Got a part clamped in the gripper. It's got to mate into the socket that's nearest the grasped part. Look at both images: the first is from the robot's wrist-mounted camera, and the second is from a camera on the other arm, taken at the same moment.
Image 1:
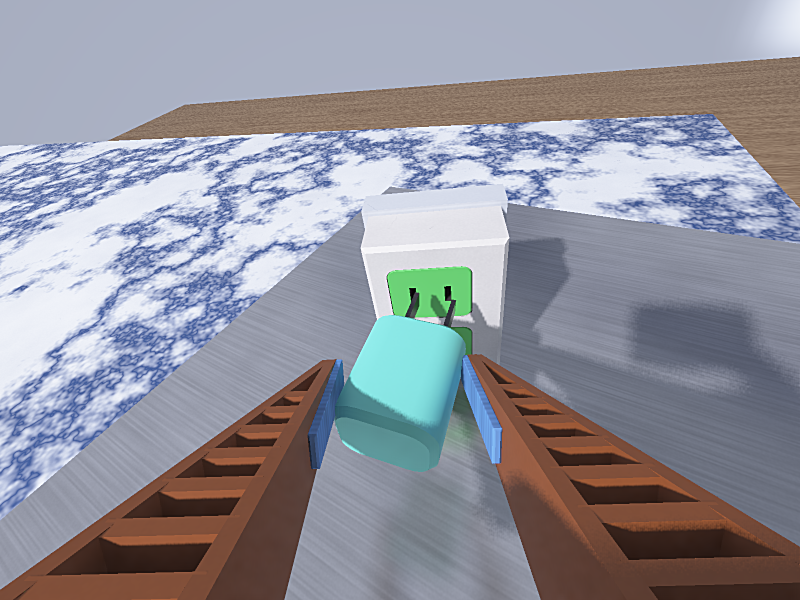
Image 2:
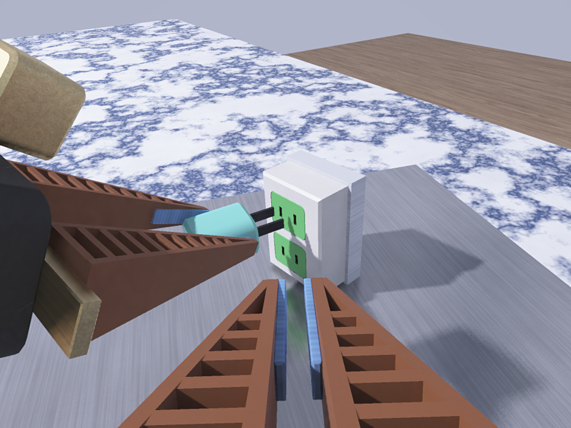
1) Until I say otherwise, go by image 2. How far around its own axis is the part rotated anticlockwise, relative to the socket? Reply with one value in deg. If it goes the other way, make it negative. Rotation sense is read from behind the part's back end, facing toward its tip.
-5

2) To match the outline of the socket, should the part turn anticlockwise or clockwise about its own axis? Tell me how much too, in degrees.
5 deg anticlockwise

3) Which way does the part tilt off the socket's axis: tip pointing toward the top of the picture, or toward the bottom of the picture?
down

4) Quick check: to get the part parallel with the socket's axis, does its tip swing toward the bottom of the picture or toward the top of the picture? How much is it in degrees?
8 deg up

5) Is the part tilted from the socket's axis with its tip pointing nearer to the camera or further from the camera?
nearer

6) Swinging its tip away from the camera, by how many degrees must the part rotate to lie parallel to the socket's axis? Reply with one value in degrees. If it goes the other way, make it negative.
13

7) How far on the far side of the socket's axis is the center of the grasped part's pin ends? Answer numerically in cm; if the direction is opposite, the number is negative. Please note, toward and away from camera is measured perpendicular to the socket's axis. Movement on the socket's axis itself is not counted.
-0.41

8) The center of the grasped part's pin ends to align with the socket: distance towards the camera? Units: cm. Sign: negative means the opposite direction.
-0.41
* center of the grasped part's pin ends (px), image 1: (435, 301)
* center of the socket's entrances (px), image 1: (430, 294)
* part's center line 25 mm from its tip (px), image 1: (414, 358)
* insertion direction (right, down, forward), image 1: [0.08, -0.67, 0.74]
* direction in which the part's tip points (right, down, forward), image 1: [0.33, -0.68, 0.65]
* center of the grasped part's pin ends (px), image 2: (278, 216)
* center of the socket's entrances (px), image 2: (287, 215)
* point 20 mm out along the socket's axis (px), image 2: (261, 229)
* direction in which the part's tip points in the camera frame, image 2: [0.89, -0.30, 0.34]
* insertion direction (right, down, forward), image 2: [0.74, -0.39, 0.55]
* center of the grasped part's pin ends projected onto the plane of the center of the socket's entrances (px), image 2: (289, 211)
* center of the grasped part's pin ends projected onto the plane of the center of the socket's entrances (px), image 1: (435, 285)
